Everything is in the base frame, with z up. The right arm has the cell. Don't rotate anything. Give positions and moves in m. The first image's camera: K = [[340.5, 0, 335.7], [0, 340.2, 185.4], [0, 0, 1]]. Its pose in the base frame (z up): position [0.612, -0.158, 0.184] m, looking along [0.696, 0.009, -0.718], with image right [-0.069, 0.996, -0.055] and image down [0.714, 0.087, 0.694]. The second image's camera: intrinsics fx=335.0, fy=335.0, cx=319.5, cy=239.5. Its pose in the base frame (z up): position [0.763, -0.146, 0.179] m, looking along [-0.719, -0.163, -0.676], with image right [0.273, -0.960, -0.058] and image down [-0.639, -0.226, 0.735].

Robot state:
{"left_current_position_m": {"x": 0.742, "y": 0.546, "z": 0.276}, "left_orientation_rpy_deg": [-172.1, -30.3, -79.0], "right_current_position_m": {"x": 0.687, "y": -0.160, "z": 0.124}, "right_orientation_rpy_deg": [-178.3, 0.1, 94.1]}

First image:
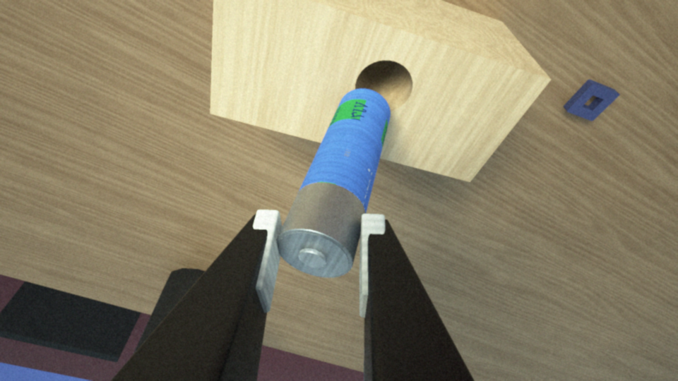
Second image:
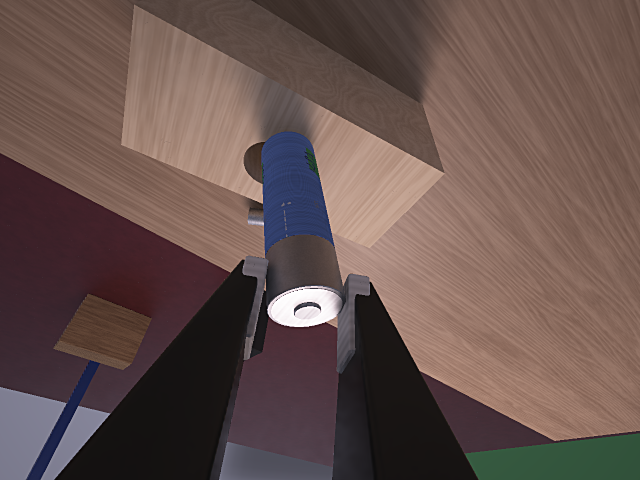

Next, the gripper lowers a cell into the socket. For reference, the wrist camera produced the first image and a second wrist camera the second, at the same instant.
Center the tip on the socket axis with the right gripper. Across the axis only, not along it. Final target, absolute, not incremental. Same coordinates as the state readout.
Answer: {"x": 0.677, "y": -0.154, "z": 0.124}

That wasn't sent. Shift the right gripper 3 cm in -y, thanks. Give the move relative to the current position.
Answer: {"x": 0.000, "y": -0.030, "z": 0.000}
